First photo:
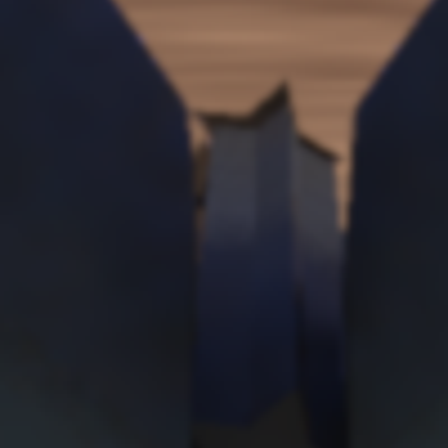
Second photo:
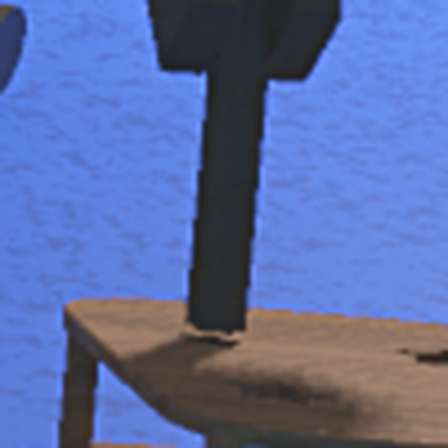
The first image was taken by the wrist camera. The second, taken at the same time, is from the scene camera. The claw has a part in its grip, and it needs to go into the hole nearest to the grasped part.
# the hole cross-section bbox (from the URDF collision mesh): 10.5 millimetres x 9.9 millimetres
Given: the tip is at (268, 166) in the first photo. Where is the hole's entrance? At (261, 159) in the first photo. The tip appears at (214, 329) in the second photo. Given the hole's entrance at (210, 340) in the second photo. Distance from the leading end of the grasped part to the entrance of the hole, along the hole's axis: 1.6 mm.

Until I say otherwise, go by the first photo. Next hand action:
It's lined up and straight, so slide it straight in.
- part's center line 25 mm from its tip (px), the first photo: (267, 274)
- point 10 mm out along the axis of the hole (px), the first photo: (260, 197)
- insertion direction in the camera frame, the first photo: [-0.01, -0.42, 0.91]
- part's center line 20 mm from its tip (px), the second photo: (227, 186)
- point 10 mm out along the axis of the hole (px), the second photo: (216, 268)
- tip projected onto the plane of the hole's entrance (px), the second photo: (213, 340)
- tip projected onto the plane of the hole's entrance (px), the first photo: (268, 160)
